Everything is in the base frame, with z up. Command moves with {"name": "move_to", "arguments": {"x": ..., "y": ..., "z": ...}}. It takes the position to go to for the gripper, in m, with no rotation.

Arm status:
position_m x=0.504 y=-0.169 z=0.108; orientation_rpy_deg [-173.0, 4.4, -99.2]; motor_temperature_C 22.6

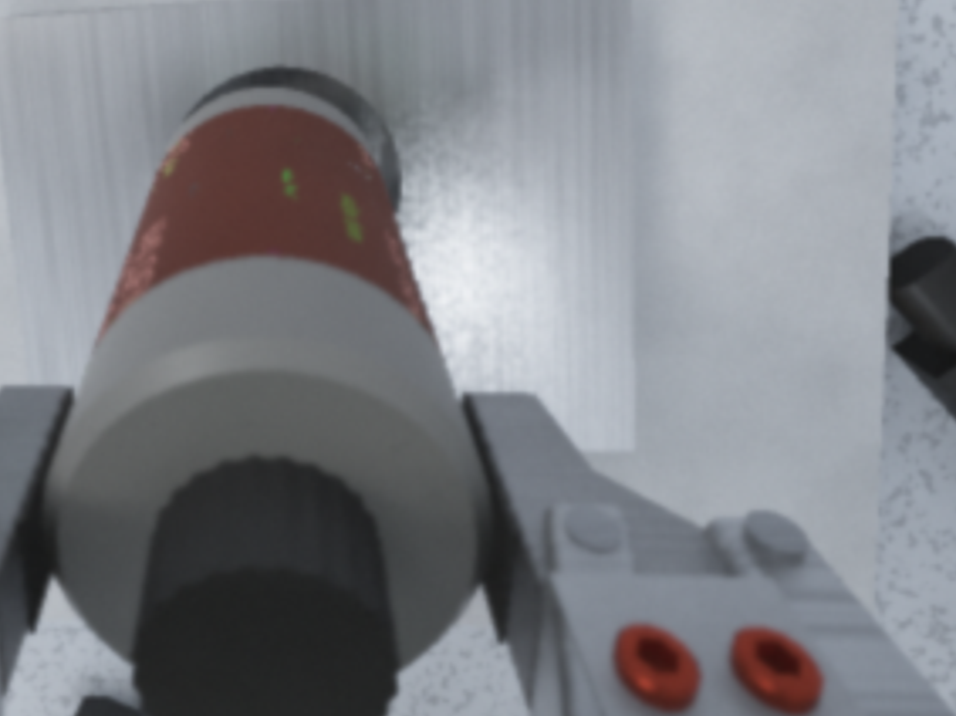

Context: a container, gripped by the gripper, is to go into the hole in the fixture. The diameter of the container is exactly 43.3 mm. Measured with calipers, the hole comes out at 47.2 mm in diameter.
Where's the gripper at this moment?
x=0.504 y=-0.169 z=0.108
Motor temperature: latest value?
22.6 C
